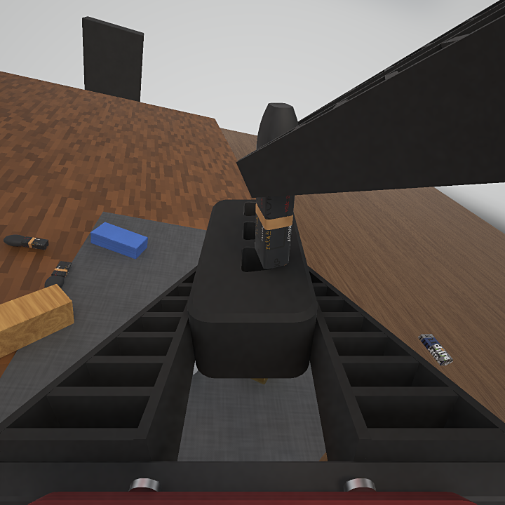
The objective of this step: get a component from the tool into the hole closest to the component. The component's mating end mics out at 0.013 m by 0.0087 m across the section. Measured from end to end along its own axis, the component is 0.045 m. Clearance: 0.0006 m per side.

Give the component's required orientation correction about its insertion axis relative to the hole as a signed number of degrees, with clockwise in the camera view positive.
12°

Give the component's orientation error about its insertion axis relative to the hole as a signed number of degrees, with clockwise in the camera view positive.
-12°

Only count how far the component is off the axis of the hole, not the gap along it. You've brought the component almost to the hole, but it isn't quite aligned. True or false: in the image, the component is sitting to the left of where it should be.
False

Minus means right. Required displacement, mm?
4.7 mm
